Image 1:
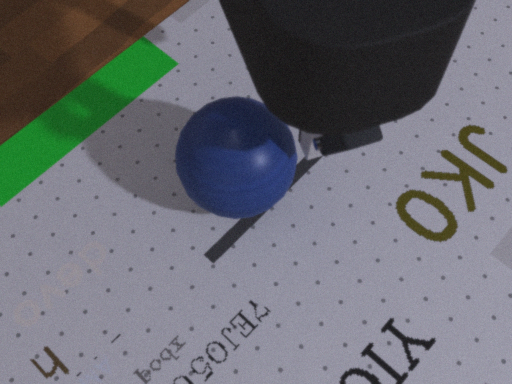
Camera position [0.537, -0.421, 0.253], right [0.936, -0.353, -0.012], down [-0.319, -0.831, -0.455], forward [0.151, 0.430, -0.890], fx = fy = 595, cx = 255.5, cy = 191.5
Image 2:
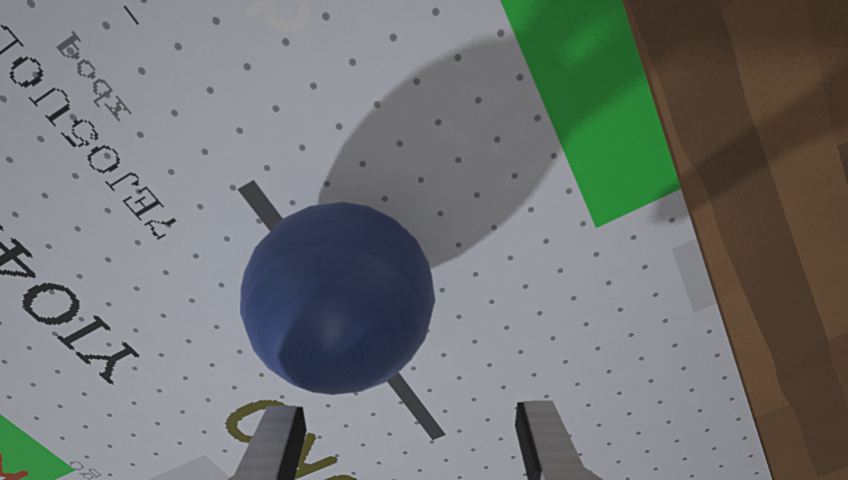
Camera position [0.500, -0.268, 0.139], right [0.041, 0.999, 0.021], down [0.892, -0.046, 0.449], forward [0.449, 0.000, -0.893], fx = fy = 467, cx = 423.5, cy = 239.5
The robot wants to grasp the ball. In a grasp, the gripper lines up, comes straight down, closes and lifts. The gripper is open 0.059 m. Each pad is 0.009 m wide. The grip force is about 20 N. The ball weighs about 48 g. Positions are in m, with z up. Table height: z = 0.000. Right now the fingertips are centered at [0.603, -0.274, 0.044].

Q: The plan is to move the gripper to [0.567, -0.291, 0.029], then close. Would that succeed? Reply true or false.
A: true

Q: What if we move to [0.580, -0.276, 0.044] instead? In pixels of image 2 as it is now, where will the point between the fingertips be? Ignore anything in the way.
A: [398, 353]

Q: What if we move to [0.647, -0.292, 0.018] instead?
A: [368, 449]

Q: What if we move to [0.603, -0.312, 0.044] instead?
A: [274, 421]
